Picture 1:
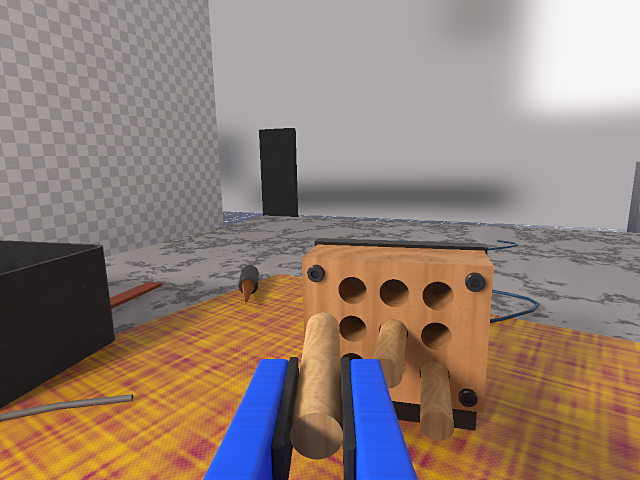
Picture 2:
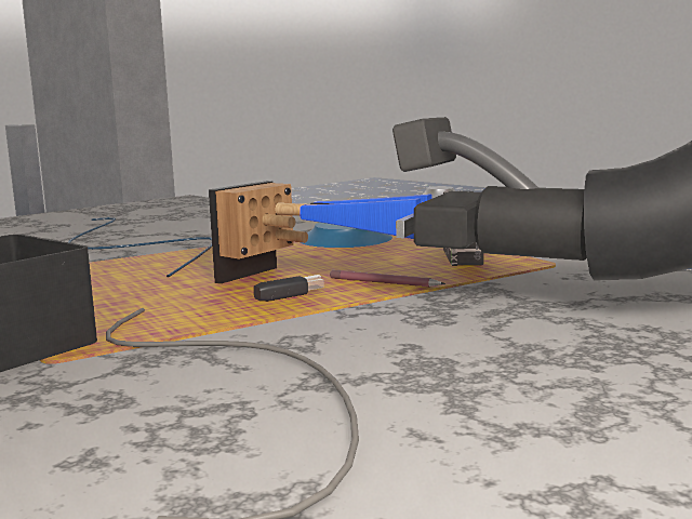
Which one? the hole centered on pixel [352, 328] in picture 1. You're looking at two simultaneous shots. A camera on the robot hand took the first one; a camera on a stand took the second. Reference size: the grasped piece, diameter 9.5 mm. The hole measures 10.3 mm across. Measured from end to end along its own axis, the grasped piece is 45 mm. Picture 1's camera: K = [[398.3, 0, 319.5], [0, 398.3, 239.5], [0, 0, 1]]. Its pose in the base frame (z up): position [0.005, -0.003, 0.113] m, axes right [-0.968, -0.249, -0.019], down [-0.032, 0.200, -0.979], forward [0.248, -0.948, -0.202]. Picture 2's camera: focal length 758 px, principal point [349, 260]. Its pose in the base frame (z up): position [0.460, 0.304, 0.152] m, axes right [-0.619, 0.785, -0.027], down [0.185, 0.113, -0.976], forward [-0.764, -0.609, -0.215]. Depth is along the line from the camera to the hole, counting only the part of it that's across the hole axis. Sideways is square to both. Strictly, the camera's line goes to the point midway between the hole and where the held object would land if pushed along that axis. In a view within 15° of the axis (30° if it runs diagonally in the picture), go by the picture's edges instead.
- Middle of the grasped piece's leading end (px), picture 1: [323, 328]
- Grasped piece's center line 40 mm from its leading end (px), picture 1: [317, 417]
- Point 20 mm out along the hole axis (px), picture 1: [341, 354]
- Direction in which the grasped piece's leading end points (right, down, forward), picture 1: [0.03, -0.21, 0.98]
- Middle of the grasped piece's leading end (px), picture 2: [278, 208]
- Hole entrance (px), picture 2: [253, 222]
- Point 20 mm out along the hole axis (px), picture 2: [271, 224]
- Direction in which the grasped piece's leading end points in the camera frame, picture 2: [-0.90, -0.07, 0.43]
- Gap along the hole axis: 31.4 mm
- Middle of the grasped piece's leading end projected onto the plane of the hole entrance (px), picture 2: [250, 205]
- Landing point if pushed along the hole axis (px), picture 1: [343, 292]
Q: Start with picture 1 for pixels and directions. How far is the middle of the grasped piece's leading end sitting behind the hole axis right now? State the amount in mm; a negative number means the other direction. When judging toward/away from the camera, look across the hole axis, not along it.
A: -11.3
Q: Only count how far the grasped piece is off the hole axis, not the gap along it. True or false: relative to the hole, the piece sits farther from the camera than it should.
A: False
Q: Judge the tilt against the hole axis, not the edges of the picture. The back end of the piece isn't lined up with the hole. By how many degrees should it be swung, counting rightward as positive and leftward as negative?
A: -12°
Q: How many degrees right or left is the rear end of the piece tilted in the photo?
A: 12° right.
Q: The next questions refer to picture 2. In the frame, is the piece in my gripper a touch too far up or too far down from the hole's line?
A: up
